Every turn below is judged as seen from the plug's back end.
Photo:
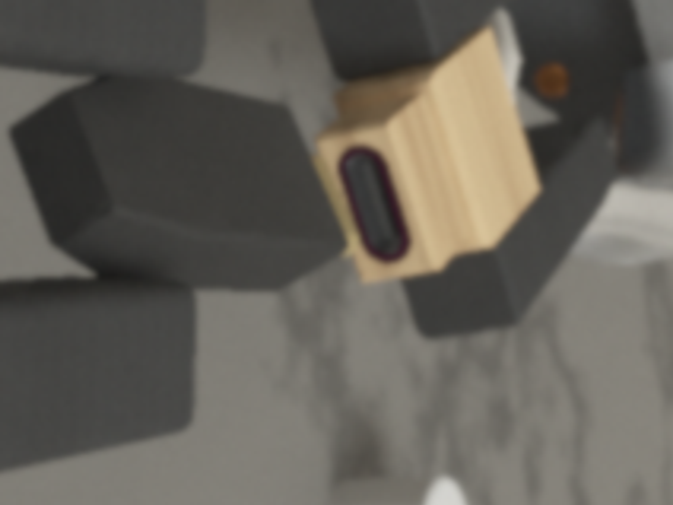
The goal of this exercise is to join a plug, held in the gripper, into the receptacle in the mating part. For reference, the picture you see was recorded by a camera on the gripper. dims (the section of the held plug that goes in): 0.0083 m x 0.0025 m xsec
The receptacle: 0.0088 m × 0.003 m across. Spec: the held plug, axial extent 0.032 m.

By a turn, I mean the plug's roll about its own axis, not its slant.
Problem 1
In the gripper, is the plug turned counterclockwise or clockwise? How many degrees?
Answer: 30 degrees counterclockwise
